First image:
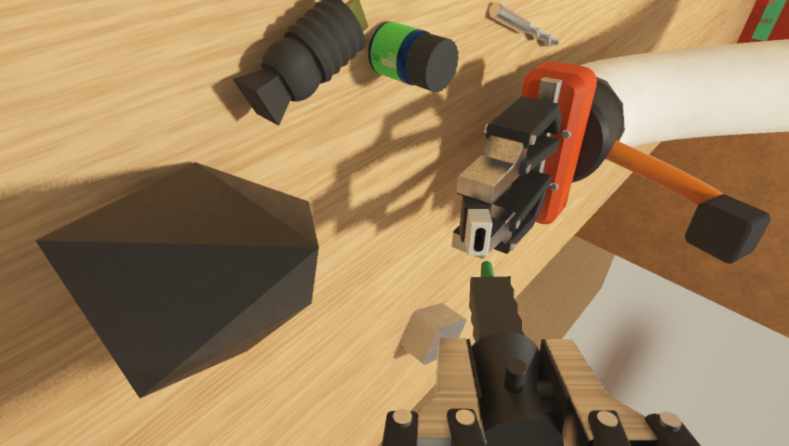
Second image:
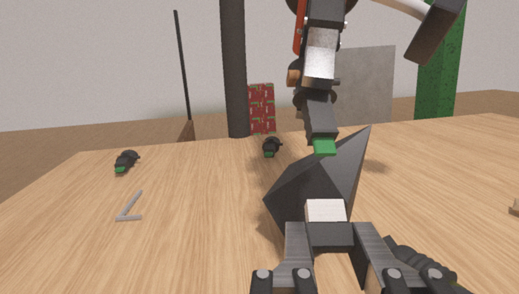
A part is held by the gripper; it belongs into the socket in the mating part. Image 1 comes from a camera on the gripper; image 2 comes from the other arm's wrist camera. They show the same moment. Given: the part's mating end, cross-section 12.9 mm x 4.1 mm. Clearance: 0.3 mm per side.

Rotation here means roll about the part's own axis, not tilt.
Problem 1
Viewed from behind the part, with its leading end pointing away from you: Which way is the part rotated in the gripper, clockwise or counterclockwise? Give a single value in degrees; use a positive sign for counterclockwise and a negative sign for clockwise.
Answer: 4
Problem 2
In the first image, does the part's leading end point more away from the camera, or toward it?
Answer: away
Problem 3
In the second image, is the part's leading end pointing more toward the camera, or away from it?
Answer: toward
